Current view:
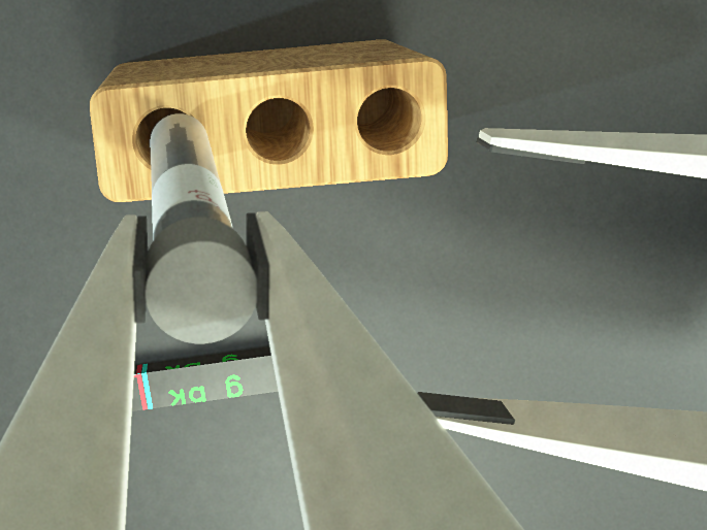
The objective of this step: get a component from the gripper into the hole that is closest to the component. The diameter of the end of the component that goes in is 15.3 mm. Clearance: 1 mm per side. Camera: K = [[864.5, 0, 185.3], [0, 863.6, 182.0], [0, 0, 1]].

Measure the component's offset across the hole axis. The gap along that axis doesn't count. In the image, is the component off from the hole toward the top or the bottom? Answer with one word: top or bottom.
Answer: top
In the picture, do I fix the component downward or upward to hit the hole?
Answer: Fix it downward in the picture.
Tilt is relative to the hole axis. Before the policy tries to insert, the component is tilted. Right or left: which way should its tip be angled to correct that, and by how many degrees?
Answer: Right, 3 degrees
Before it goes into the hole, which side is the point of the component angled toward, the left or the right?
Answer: It's angled toward the left.
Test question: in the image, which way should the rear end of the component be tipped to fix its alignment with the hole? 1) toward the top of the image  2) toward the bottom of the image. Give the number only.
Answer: 1
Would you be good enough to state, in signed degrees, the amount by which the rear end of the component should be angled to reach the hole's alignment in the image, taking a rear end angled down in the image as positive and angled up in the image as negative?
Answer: -4°
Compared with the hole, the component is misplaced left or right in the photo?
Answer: Right
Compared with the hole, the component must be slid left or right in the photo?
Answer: Left
